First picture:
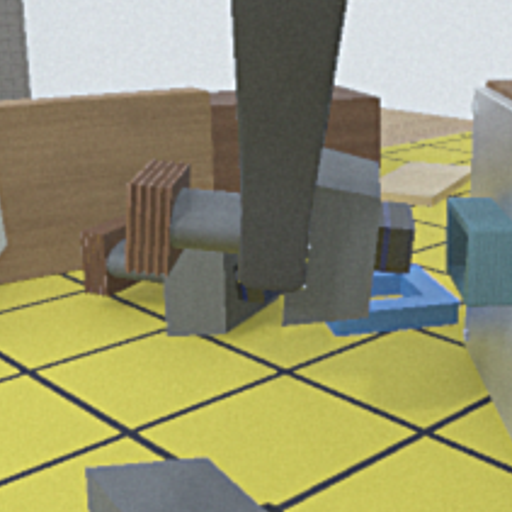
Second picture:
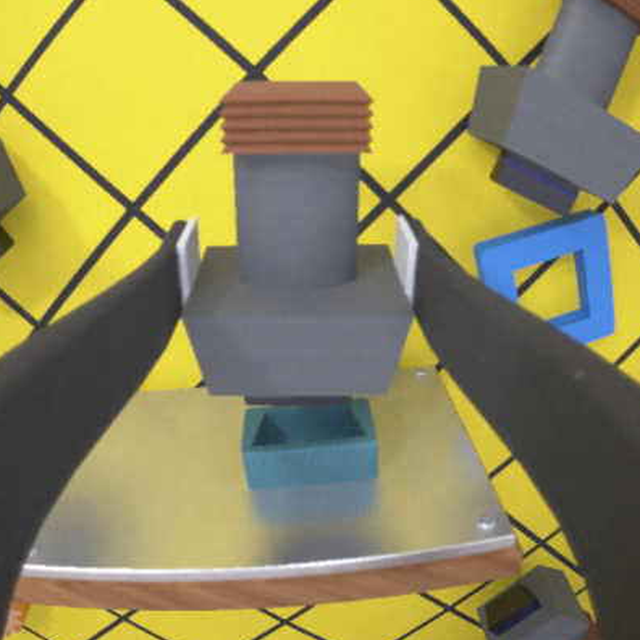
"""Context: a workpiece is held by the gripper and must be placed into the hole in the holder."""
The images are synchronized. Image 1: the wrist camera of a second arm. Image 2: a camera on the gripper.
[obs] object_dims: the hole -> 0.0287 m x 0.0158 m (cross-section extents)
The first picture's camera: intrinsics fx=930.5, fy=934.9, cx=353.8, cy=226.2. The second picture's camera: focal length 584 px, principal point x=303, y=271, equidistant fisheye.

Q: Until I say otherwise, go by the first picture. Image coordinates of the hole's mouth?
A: x=456, y=249
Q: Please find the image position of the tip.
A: x=410, y=239
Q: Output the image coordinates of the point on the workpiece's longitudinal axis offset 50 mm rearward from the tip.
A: x=218, y=221
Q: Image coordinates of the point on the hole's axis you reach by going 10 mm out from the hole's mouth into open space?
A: x=418, y=250
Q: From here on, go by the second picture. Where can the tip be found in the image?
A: x=298, y=390
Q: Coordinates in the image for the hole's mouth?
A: x=307, y=424
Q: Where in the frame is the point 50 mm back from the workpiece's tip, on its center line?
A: x=296, y=188
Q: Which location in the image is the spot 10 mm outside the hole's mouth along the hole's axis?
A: x=304, y=391
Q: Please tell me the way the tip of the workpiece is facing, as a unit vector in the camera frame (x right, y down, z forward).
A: [0.00, 0.91, 0.42]
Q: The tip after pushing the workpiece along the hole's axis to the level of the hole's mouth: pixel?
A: x=302, y=432
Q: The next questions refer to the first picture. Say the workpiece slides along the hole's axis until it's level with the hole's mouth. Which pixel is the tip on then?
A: x=457, y=238
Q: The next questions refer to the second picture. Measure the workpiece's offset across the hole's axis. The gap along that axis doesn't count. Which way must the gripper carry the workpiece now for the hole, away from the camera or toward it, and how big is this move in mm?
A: Away from the camera, 3 mm.
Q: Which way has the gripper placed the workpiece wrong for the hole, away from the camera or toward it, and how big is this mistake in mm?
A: Toward the camera, 3 mm.
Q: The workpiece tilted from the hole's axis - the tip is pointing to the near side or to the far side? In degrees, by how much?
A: far side, 5 deg
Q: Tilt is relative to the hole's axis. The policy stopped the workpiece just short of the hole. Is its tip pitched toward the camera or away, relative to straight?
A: Its tip is pitched away from the camera.
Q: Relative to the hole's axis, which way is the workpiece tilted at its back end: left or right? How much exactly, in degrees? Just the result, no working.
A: right, 5 deg
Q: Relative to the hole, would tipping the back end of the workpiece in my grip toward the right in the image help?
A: No
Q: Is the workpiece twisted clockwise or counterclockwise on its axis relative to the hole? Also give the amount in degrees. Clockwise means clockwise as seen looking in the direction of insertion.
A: clockwise, 2 deg
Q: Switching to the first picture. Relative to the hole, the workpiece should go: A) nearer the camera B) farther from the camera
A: B
